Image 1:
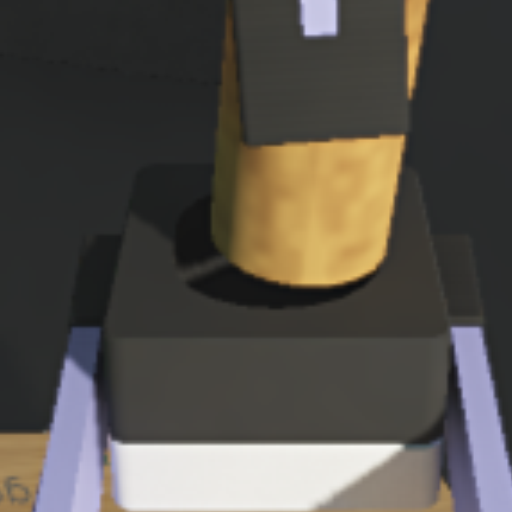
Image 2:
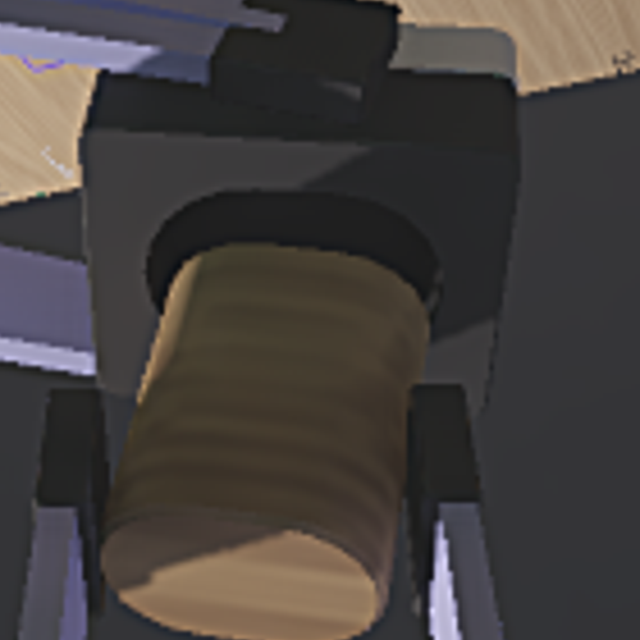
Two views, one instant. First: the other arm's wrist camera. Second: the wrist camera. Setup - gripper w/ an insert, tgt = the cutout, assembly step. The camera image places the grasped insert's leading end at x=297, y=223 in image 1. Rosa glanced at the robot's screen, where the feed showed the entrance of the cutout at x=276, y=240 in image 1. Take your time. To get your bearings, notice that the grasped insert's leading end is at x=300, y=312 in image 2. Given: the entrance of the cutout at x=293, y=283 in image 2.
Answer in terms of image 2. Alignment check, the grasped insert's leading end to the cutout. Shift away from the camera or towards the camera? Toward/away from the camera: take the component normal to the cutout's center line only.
Towards
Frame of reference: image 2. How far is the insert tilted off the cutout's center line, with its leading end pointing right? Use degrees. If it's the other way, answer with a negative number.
4.9
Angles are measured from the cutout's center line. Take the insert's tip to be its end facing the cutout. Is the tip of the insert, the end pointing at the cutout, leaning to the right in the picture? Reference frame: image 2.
Yes
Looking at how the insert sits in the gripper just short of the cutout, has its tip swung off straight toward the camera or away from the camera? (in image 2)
Its tip has swung 5.7° toward the camera.
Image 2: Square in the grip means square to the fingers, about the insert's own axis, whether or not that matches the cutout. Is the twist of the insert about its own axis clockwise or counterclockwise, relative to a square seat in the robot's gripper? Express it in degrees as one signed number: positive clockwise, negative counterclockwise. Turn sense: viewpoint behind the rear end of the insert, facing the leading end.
-0.9
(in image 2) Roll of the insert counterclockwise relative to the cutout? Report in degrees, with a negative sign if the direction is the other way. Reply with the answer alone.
1.3
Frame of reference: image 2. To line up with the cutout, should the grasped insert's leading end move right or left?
Left
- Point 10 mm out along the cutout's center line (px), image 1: x=276, y=166
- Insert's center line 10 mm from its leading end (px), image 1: x=305, y=152
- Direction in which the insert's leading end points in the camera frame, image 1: [-0.09, 0.83, 0.55]
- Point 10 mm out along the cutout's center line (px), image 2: x=286, y=343
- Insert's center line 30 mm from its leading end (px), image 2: x=250, y=527
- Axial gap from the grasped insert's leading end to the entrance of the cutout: 1.9 mm
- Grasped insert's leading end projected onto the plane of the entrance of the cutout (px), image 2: x=301, y=301
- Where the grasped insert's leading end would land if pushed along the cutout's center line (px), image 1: x=297, y=236
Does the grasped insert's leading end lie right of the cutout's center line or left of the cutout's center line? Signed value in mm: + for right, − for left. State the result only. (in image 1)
2.6
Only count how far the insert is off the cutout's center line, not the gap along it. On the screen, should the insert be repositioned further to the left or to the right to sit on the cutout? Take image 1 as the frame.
It should be repositioned further to the left.
